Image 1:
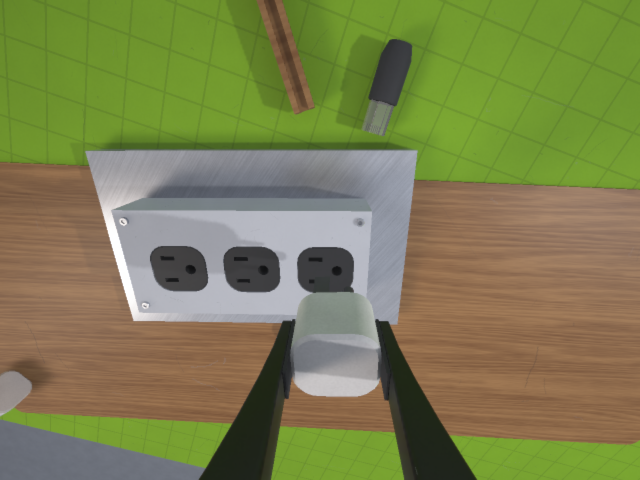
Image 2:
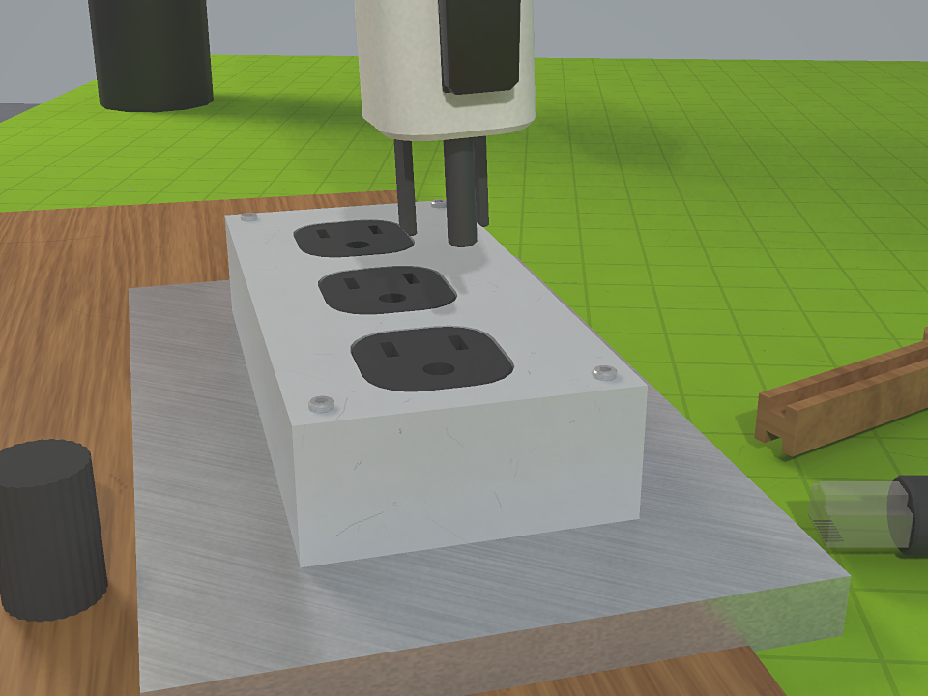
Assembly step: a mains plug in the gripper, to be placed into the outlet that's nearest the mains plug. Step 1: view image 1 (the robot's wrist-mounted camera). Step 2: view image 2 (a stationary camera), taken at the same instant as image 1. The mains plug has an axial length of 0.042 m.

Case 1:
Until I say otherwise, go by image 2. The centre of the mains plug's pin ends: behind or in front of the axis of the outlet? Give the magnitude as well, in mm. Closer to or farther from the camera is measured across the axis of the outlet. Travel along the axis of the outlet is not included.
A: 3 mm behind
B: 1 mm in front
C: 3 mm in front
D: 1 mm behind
C
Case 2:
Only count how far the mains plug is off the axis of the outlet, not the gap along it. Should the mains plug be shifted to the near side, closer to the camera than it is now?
No
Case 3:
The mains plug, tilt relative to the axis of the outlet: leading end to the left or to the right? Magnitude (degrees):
right, 2.3°
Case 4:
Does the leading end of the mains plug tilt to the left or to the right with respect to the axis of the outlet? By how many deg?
right, 2.3°
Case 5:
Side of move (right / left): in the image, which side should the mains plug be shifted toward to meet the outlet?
Left
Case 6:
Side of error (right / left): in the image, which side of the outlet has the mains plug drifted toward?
Right
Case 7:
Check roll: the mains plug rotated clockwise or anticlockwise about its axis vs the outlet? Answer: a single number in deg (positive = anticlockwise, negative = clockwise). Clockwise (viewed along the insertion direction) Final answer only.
1.6
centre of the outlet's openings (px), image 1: [325, 270]
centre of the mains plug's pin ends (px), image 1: [334, 290]
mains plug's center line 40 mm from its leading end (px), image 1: [335, 365]
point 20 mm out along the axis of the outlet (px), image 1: [325, 292]
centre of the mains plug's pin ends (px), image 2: [452, 234]
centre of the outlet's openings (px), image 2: [430, 356]
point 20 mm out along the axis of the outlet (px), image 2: [429, 247]
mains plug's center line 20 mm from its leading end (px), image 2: [447, 114]
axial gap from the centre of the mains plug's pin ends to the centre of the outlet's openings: 23 mm
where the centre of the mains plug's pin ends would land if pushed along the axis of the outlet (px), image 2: [452, 363]
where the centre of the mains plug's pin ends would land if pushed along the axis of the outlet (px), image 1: [333, 265]
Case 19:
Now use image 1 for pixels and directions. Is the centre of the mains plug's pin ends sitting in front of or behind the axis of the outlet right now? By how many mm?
in front, 3 mm
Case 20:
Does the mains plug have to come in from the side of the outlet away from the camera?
No
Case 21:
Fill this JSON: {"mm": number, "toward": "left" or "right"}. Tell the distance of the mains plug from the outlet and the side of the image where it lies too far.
{"mm": 4, "toward": "right"}
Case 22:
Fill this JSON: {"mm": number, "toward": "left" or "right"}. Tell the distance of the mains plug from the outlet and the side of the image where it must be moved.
{"mm": 4, "toward": "left"}
